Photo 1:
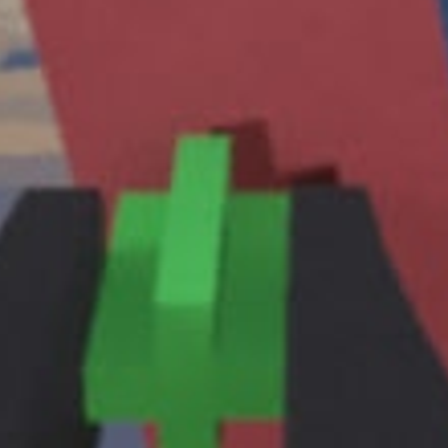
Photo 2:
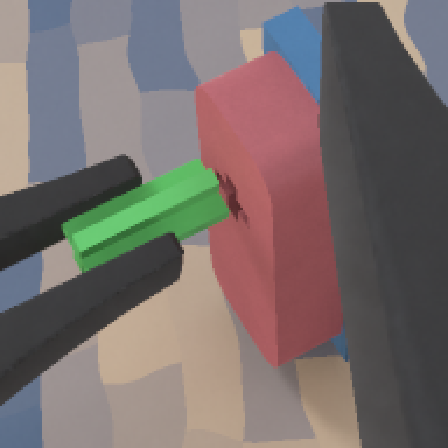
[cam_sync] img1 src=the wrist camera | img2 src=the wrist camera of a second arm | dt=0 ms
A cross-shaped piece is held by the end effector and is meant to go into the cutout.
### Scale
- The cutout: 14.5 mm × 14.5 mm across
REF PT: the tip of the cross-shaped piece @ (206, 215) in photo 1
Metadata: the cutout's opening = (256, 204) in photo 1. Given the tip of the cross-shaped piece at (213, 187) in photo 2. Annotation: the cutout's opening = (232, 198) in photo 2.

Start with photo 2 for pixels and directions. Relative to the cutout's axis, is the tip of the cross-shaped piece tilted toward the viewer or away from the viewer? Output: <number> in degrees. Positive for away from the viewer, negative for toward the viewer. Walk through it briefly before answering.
If it were straight, the cross-shaped piece would be seen about 77° from end-on
It's seen about 77° from end-on
Its back end leans 77 - 77 = 0°
Answer: 0
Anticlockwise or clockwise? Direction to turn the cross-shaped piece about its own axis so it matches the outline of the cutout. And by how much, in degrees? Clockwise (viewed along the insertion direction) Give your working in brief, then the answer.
Across its tip, its midline runs from (198, 161) to (229, 214)
Matched to the cutout, that would run from (198, 164) to (229, 211)
So it's rolled about 12° clockwise
Answer: Anticlockwise, 12°
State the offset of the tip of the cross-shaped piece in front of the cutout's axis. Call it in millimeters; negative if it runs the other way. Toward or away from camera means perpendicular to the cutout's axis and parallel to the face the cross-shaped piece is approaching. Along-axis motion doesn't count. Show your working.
Photo 2: tip at (213, 187), cutout at (232, 198)
Photo 1: tip at (206, 215), cutout at (256, 204)
Let g be the gap along the axis, d the offset away from photo 2's camera, and s the offset downward in photo 2
s ≈ -3.8 mm
In photo 2 it looks 2.6 mm out along the axis: 0.97 g + 0.23 d = 2.6
In photo 1 it looks 1.2 mm out along the axis: 0.37 g + 0.9 d + 0.23 s = 1.2
Solving: g = 2.4 mm, d = 1.3 mm
Answer: -1.3
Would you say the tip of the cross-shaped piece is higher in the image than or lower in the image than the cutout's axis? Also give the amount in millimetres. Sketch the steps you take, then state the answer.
Tip at (213, 187), cutout at (232, 198)
Gap along the axis ≈ 2.3 mm
Pushed straight in, it lands at (222, 182)
Its miss has a component of 17.8 px toward the top of the picture
Scale that way ≈ 4.65 px/mm
Offset = 17.8 / 4.65 = 3.8 mm
Answer: Higher, 3.8 mm
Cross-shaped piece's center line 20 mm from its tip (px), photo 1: (195, 316)
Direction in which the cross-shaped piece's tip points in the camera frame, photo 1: [-0.01, -0.43, 0.90]
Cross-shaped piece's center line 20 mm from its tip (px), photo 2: (131, 228)
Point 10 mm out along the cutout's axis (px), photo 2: (191, 218)
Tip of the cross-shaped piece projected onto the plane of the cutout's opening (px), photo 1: (207, 204)
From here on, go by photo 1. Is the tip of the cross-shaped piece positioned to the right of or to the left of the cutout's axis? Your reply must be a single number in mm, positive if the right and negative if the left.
-4.0
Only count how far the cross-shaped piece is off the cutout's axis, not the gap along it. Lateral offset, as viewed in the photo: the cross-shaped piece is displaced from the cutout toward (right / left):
Left
